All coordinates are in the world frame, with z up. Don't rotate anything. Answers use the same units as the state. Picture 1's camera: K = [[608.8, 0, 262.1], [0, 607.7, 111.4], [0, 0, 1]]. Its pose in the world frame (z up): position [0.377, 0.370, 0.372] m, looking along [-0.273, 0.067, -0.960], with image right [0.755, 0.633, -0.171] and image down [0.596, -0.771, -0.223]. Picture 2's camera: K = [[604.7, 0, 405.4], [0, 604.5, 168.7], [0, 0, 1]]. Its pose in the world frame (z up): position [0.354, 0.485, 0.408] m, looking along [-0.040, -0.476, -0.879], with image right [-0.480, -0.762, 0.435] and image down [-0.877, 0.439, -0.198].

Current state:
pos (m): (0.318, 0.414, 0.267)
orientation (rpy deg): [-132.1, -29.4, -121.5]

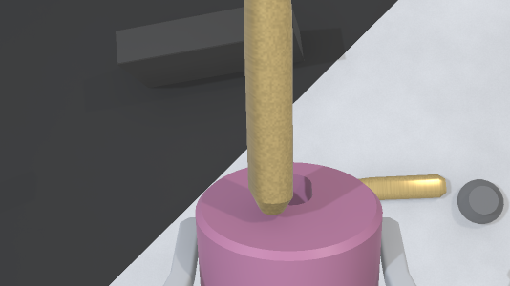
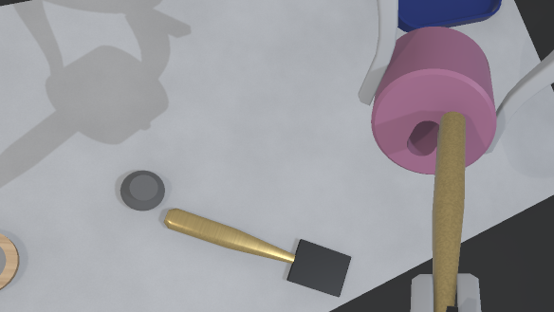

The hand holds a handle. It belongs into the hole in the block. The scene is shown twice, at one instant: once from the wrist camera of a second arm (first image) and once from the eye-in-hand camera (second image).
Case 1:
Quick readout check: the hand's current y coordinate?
0.414
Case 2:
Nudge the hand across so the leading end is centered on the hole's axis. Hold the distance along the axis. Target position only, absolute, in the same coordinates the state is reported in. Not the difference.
(0.316, 0.422, 0.256)
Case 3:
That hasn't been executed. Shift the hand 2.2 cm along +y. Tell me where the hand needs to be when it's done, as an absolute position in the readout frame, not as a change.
(0.318, 0.436, 0.267)
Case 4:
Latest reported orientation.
[-132.1, -29.4, -121.5]
